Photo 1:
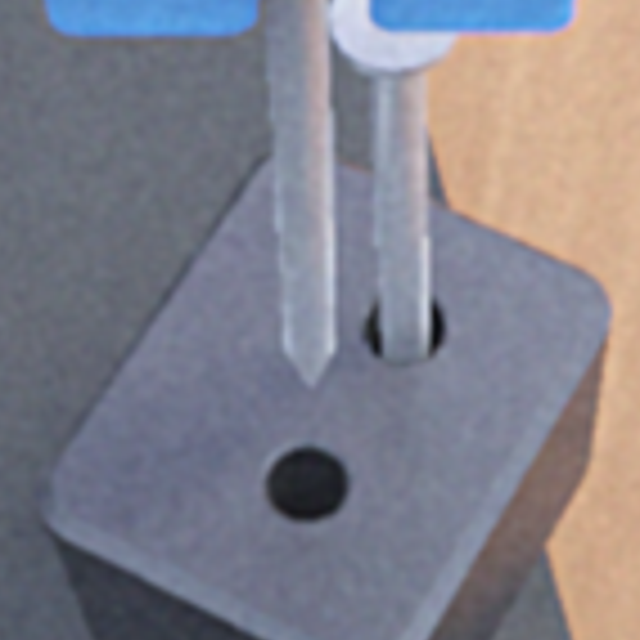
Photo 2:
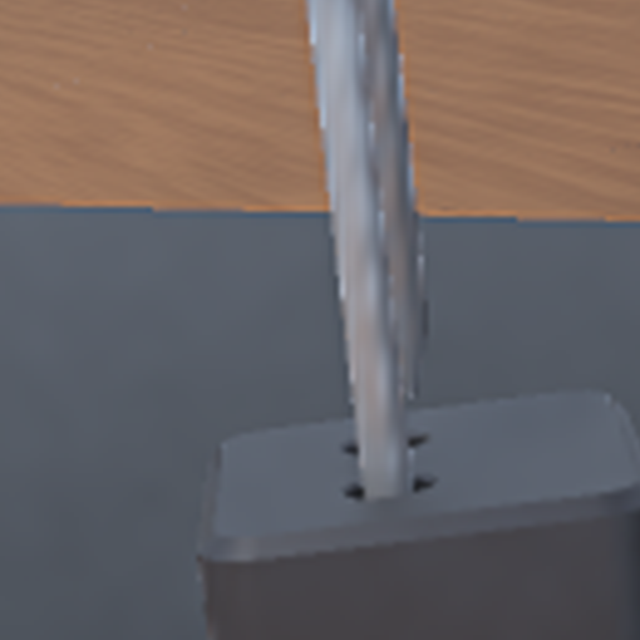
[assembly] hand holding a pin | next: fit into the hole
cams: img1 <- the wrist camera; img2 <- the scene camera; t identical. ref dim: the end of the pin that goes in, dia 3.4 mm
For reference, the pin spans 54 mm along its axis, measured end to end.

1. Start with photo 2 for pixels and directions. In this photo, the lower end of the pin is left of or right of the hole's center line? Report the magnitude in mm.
2.3 mm right

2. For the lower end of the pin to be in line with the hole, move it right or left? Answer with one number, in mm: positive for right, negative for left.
-2.3

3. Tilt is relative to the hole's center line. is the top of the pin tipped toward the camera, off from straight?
yes

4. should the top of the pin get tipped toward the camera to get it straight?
no

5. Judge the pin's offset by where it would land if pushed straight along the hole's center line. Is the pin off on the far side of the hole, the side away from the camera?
No

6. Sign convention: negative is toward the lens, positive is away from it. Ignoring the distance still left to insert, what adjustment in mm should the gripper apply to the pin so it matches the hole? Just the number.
5.2

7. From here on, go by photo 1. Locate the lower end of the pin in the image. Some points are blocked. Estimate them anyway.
(311, 383)

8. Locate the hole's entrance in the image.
(306, 481)

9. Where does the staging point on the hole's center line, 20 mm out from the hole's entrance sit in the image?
(287, 340)

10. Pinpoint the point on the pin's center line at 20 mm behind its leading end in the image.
(304, 210)

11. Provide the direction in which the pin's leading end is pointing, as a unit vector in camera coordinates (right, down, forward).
[-0.04, 0.45, 0.89]

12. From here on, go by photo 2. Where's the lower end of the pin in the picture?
(413, 397)

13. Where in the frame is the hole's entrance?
(384, 442)

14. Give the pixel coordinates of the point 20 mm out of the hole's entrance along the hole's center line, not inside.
(352, 160)

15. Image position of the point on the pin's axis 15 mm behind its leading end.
(388, 182)

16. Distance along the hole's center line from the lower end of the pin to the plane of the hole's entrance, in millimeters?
4.0 mm

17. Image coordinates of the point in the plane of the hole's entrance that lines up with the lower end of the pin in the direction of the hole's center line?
(419, 453)

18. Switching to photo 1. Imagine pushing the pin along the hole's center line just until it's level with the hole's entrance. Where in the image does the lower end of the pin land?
(314, 410)
